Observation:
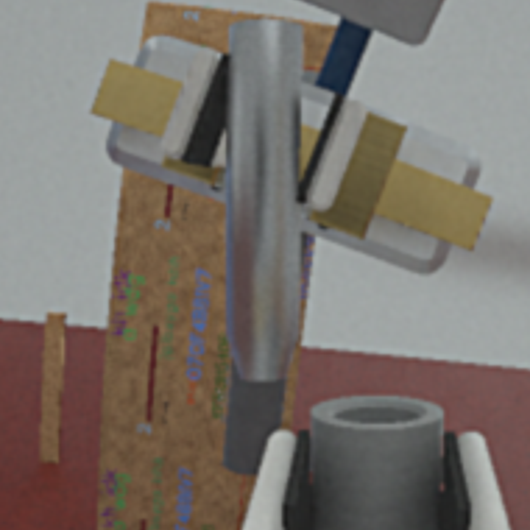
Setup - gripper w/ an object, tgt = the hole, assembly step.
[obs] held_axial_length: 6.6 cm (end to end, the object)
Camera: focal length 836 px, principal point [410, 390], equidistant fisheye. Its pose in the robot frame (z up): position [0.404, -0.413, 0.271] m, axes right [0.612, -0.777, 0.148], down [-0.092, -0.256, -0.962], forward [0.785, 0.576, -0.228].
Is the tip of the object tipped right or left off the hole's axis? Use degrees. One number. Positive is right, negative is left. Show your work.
Tip at [263, 376]
50 mm back along its center line: [263, 110]
If it were straight, that would be at [262, 109]
The difference has a component of 0.7 px right
At about 5.41 px/mm, that's 0.7 / 5.41 = 0.1 mm
Its back end leans asin(0.1 / 50) = 0° that way
So: 0
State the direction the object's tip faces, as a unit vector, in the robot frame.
[0.06, -0.12, -0.99]
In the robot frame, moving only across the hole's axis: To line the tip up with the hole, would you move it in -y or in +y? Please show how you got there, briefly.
Move right ≈ 20.0 mm, along [0.70, -0.71, 0.13]
Move away from the camera ≈ -21.6 mm, along [0.71, 0.70, -0.02]
y: 20.0 × -0.71 + -21.6 × 0.7 = -29.3 mm
So: -y
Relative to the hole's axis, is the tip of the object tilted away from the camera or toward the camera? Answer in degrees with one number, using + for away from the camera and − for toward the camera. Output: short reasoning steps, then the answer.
If it were straight, the object would be seen about 78° from end-on
It's seen about 79° from end-on
Its back end leans 79 - 78 = 1° away from the camera, so its tip points toward the camera
So: -1
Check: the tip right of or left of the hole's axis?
left
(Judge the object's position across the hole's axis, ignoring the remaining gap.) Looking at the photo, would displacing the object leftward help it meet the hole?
No
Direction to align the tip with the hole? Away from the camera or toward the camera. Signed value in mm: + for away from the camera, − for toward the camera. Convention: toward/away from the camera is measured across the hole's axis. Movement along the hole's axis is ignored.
-21.6
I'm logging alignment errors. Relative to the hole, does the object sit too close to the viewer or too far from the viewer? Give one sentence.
It sits too far from the viewer.
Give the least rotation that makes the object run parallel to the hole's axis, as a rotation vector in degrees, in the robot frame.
[1, -1, 0]
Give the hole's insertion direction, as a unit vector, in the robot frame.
[0.08, -0.11, -0.99]
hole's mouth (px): [377, 410]
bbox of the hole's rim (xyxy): [333, 400, 420, 422]
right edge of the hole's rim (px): [420, 410]
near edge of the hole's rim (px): [380, 422]
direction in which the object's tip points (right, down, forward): [-0.02, 0.98, 0.20]
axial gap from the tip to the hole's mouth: 1.4 mm
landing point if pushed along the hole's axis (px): [263, 383]
